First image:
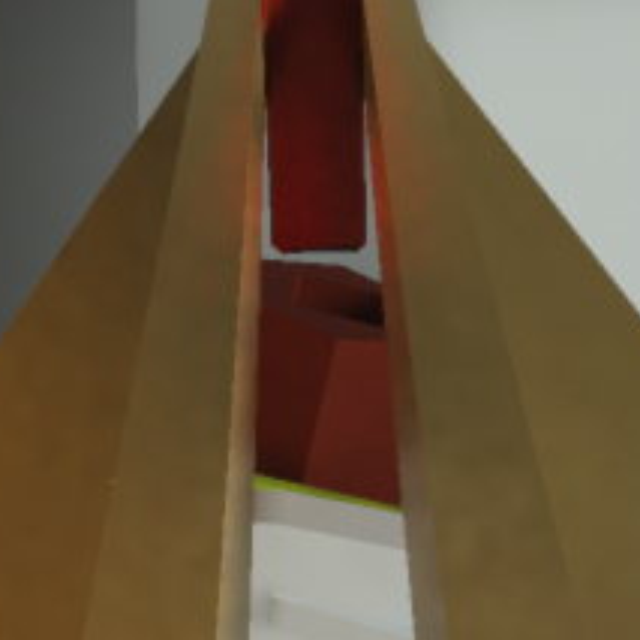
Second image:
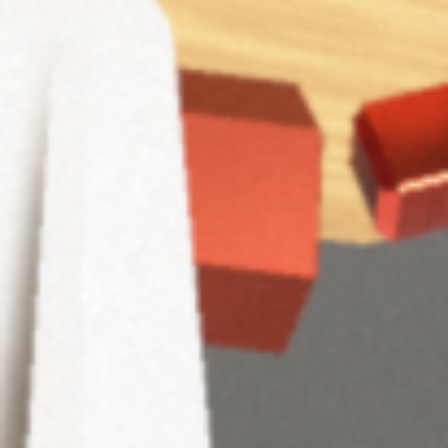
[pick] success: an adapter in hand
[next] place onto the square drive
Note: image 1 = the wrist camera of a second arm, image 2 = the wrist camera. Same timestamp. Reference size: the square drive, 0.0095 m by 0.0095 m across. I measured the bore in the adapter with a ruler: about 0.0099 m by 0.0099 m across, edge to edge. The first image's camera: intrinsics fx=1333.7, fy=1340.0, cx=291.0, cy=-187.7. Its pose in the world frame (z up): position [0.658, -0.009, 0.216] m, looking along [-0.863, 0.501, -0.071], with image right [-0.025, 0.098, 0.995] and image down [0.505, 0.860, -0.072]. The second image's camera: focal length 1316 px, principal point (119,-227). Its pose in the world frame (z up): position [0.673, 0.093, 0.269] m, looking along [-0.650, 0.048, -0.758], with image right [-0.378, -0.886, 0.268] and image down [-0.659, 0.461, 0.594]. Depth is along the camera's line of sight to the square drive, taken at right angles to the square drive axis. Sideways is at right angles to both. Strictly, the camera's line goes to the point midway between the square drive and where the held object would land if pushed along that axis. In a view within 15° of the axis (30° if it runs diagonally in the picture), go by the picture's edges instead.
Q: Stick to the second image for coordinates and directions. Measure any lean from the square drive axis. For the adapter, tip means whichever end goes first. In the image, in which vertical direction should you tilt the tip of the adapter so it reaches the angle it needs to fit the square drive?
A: Up

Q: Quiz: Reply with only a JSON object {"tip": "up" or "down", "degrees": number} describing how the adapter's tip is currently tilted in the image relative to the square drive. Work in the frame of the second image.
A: {"tip": "down", "degrees": 20}

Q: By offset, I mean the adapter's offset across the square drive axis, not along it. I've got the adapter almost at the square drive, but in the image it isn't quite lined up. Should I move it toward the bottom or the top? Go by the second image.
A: top

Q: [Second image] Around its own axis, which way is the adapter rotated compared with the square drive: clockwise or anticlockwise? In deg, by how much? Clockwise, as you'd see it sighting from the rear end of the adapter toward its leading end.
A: 5 degrees anticlockwise

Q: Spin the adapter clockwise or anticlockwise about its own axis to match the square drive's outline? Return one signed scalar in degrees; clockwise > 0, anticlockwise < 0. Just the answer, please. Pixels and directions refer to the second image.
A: 5
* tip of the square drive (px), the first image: (318,234)
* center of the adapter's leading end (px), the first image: (339,299)
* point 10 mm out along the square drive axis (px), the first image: (321,323)
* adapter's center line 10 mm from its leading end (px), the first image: (316,394)
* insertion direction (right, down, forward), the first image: [-0.03, -0.98, -0.21]
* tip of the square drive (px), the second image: (363,175)
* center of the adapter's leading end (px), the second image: (293,213)
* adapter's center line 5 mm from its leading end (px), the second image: (238,206)
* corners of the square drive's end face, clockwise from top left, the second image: (350,115), (382,190), (376,236), (346,161)
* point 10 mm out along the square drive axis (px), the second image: (258,202)
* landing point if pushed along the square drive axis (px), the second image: (371,193)
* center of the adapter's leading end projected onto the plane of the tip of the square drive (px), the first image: (337,234)
